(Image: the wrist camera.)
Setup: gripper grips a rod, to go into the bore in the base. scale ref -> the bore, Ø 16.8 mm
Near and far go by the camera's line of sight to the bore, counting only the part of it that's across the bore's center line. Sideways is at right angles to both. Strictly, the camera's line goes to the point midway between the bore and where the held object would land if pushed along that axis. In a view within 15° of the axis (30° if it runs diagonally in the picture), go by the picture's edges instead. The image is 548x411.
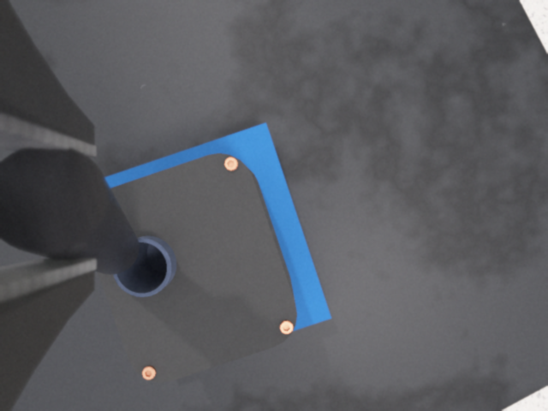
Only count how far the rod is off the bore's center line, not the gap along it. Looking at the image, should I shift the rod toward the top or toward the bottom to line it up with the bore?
Shift it toward the bottom of the image.
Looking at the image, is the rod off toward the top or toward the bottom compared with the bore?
It's off toward the top of the image.
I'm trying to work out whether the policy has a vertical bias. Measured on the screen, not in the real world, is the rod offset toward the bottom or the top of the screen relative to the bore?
Top
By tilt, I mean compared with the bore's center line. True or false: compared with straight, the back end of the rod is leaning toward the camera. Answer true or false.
true
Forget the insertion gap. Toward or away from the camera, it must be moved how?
Toward the camera
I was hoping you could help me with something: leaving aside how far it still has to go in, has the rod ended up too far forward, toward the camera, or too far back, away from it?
back
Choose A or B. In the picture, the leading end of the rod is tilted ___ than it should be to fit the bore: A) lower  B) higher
A
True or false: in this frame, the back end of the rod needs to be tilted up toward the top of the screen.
False
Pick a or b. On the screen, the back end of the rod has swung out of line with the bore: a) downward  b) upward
b
